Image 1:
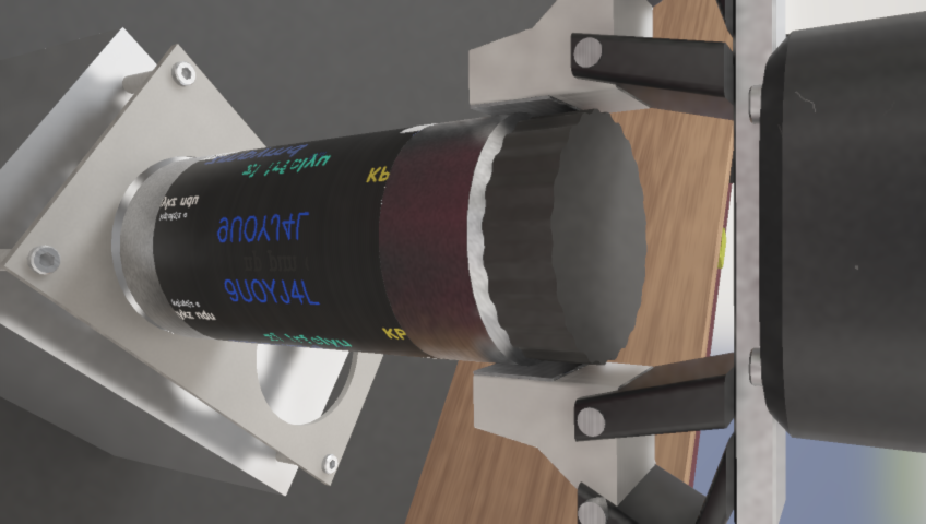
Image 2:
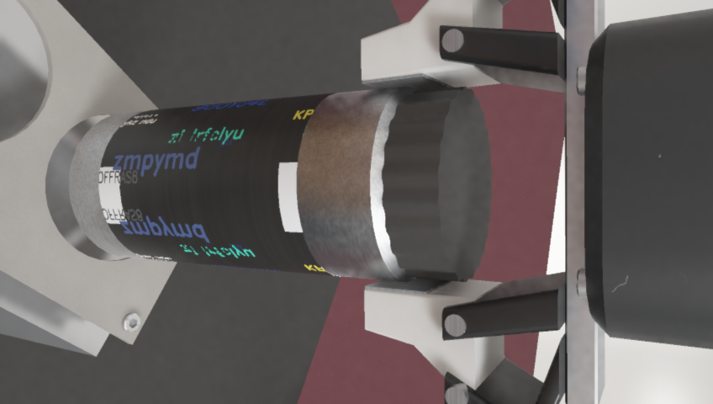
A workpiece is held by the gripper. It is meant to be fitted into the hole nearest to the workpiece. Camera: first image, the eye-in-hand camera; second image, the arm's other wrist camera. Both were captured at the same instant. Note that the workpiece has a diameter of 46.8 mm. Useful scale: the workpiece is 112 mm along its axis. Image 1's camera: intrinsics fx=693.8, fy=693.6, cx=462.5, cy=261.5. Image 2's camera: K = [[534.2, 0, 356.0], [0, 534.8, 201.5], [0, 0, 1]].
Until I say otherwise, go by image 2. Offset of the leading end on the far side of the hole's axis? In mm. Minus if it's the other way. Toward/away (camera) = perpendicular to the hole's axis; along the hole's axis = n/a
1.8
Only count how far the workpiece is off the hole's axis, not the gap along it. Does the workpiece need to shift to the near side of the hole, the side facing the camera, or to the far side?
near
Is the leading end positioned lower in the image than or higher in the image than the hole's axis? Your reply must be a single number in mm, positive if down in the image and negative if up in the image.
-0.8
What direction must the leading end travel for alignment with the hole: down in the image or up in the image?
down
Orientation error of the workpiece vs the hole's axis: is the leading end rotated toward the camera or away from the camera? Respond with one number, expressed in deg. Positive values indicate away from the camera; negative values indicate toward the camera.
-3
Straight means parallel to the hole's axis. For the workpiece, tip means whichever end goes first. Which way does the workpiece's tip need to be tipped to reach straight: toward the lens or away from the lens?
Away from the lens, by 3°.
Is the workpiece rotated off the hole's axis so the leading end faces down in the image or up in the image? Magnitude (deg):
1° up
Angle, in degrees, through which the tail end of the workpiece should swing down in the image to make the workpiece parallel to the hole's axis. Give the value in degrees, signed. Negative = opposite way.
-1
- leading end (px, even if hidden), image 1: [200, 248]
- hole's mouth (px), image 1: [195, 245]
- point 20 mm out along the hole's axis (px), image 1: [247, 245]
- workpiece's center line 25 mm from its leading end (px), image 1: [265, 246]
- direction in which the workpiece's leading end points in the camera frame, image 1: [-0.84, 0.01, 0.54]
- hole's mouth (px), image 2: [118, 187]
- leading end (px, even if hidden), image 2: [131, 185]
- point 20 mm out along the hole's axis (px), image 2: [159, 187]
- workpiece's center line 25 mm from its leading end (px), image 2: [188, 185]
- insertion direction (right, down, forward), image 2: [-0.86, 0.00, 0.50]
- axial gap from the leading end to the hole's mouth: 4.4 mm
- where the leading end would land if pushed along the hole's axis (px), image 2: [123, 185]
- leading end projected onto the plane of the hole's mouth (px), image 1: [189, 248]
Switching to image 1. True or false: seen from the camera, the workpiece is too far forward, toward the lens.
True
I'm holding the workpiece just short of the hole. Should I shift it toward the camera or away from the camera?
I should shift it away from the camera.
